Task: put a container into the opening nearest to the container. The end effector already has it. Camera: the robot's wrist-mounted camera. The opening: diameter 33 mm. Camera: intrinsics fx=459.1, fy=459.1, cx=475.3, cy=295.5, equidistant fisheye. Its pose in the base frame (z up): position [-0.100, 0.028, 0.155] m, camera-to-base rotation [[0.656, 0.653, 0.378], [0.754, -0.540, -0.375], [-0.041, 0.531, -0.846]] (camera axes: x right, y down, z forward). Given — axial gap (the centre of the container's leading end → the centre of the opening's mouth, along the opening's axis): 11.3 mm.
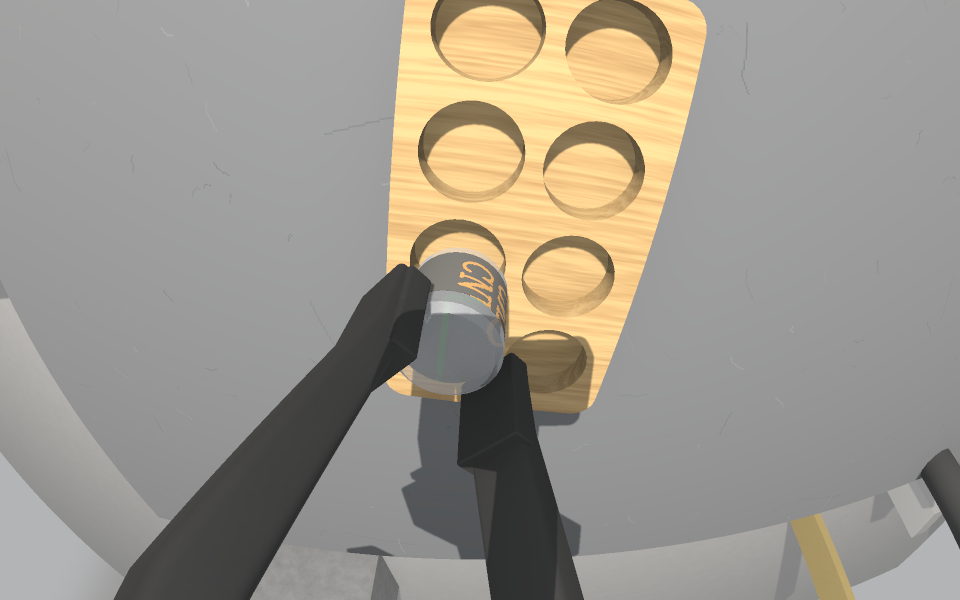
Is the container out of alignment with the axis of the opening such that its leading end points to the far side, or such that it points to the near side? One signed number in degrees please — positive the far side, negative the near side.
2
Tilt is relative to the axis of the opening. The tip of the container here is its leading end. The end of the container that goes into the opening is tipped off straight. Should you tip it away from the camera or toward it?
toward
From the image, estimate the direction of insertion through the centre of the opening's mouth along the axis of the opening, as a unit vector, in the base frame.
[0.00, 0.00, -1.00]
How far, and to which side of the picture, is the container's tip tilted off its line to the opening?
3° to the right
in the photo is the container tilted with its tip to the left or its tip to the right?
right
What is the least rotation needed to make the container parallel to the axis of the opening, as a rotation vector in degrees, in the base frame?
[0, 4, 0]
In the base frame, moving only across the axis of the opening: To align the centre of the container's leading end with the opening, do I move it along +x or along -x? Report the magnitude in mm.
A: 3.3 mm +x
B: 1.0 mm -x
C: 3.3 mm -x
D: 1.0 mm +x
C
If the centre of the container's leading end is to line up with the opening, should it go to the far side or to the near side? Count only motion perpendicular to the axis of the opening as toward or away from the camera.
near side
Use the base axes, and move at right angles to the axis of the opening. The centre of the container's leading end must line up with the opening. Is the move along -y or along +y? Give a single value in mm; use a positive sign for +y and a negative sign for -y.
0.4
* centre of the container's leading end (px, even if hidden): (460, 288)
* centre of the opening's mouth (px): (457, 263)
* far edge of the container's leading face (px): (455, 321)
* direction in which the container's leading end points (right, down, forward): [0.09, -0.49, 0.87]
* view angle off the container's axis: 29 degrees
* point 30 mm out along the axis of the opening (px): (449, 313)
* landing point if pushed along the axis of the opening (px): (463, 271)
